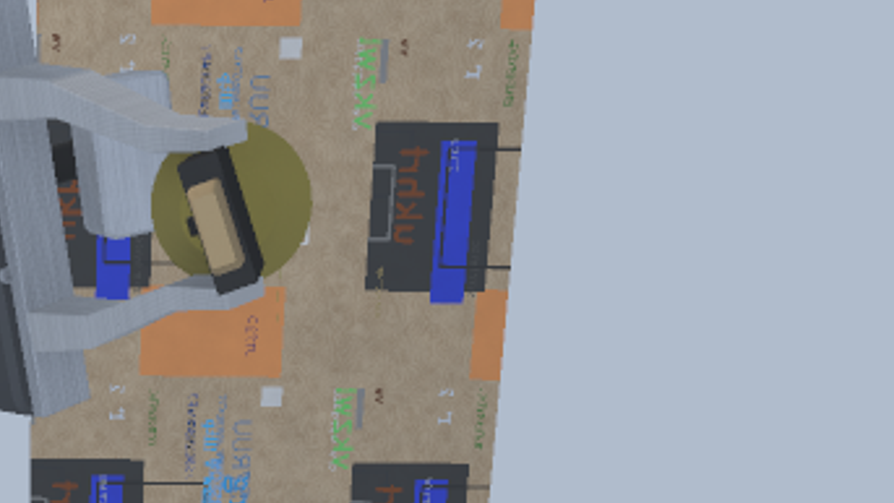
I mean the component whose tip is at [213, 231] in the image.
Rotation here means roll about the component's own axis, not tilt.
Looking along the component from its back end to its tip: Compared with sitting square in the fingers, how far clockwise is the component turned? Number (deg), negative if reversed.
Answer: 11
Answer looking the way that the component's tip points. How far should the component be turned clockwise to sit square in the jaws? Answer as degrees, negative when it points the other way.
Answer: -11
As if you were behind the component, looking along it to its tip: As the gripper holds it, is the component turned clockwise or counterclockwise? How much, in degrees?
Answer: clockwise, 11°
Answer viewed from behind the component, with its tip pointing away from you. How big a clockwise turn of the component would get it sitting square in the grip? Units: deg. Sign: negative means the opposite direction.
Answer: -11
